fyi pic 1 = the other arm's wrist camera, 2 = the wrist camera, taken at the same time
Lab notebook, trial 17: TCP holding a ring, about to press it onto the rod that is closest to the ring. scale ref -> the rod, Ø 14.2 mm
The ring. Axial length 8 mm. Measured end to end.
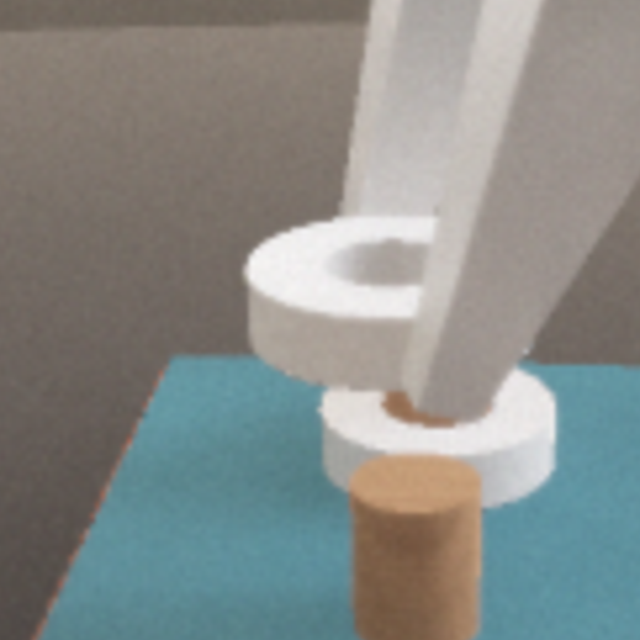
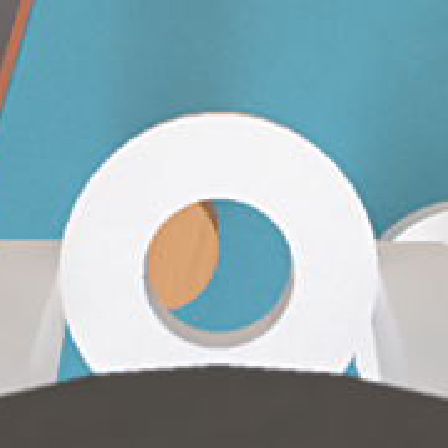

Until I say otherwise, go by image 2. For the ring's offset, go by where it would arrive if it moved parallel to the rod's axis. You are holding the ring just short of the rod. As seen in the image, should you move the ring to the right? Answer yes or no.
No

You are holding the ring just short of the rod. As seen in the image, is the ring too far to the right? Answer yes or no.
Yes

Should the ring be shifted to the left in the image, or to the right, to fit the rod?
It should be shifted to the left.

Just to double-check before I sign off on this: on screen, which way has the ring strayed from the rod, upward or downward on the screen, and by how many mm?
Upward, 1 mm

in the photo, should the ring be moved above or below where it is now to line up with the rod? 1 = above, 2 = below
2

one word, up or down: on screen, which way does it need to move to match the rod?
down
